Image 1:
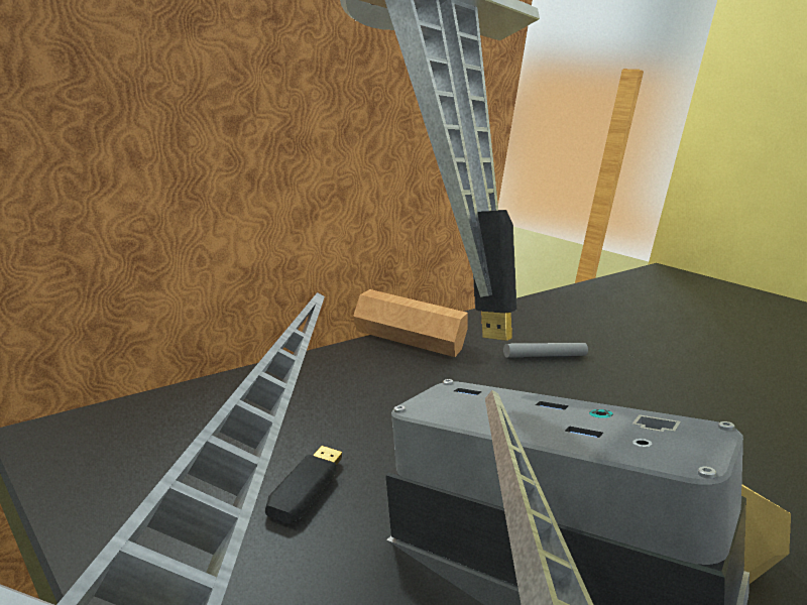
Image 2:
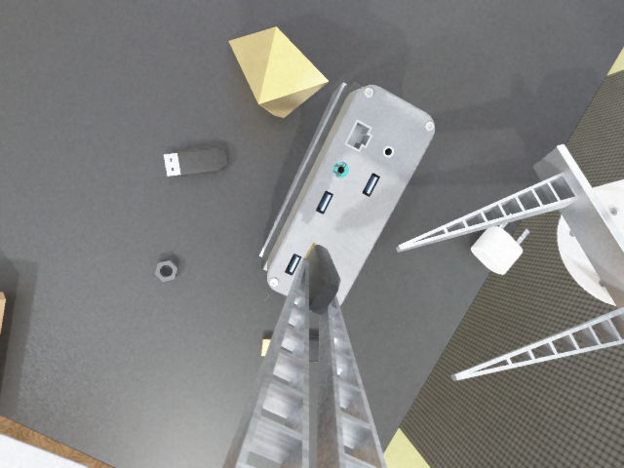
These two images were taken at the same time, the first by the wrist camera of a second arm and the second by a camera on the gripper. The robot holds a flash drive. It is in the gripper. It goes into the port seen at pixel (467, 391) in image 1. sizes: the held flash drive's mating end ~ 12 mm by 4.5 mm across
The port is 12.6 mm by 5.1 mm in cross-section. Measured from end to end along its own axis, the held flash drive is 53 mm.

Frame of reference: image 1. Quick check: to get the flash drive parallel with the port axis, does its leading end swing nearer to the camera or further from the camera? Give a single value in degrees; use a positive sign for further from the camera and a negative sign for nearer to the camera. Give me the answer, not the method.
0.0

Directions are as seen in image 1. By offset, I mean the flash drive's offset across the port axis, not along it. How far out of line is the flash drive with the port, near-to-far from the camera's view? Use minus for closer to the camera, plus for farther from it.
-9 mm

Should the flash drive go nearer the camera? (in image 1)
No
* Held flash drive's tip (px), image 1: [497, 338]
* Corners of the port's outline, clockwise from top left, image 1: [452, 391], [458, 387], [482, 391], [476, 395]
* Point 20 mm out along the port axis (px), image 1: [464, 348]
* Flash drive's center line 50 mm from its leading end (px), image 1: [491, 218]
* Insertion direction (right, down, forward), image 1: [0.08, 0.98, 0.18]
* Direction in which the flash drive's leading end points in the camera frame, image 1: [0.08, 0.98, 0.18]
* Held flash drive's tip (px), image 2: [311, 254]
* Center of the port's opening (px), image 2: [293, 264]
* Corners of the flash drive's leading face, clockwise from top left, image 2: [313, 241], [321, 246], [308, 266], [301, 261]
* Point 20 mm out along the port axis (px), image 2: [295, 277]
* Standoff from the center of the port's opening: 26 mm
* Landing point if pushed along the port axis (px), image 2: [306, 239]
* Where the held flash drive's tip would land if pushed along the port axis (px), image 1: [500, 397]

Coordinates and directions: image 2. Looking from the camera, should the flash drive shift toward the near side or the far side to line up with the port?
Far side

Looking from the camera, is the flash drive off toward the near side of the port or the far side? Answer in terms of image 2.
Near side
